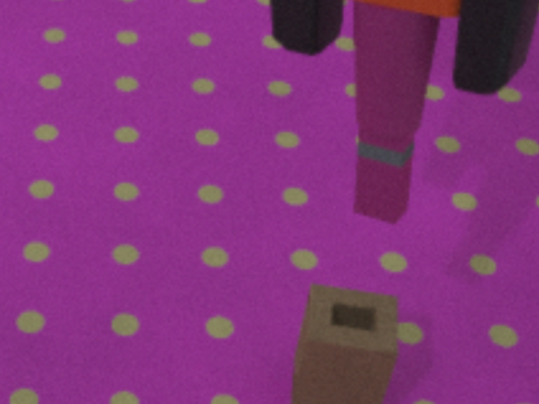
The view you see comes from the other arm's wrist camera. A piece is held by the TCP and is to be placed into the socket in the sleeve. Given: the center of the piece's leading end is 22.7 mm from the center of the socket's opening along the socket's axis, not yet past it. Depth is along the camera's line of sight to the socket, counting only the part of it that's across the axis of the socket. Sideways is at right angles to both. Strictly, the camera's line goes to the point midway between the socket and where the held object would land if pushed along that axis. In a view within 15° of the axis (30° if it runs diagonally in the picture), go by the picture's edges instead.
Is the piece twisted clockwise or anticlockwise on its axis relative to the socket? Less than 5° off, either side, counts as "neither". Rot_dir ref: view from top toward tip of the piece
Clockwise
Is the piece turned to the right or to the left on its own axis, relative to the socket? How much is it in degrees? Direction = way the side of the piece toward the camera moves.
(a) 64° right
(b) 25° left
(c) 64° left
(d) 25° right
b
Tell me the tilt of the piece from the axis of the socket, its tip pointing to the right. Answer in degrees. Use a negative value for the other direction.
+9
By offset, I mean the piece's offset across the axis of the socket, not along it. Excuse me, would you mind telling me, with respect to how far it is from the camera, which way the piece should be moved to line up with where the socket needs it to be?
Farther from the camera
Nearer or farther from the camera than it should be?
nearer
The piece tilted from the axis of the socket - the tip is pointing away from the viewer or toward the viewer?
Toward
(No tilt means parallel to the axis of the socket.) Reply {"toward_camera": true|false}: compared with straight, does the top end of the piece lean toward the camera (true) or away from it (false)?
{"toward_camera": false}
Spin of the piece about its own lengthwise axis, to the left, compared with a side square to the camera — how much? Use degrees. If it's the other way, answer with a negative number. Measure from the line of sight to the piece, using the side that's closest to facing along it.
+21
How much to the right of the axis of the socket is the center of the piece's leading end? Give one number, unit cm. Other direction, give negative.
-0.03
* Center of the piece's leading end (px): (380, 212)
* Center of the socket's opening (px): (354, 315)
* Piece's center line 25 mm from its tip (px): (395, 29)
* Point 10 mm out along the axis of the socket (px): (367, 268)
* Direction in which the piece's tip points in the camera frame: [0.06, 0.84, 0.53]
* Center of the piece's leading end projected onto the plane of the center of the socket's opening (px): (349, 325)
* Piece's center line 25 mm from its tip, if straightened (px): (424, 53)
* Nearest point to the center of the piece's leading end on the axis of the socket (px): (385, 202)
